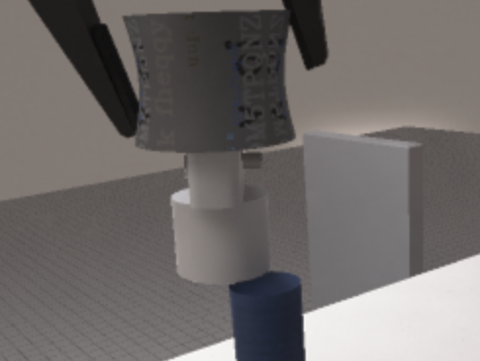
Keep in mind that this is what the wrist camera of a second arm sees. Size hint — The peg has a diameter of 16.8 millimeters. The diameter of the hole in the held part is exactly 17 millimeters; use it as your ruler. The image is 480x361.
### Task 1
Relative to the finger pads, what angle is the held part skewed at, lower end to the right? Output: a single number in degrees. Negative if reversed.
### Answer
-18
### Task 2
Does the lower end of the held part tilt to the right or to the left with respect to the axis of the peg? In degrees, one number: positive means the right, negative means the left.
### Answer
-2
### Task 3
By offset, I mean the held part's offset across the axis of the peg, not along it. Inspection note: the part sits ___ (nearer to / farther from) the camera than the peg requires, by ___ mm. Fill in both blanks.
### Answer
Farther from, 8.5 mm
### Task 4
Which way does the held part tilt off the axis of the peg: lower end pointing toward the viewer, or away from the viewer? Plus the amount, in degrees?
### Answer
0°
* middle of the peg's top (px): [264, 283]
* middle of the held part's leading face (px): [224, 269]
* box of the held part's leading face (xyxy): [177, 255, 270, 284]
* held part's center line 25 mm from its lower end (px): [217, 165]
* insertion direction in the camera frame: [0.06, 0.94, 0.32]
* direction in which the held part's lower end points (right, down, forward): [0.03, 0.95, 0.31]
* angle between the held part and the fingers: 18°
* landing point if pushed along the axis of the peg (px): [224, 274]
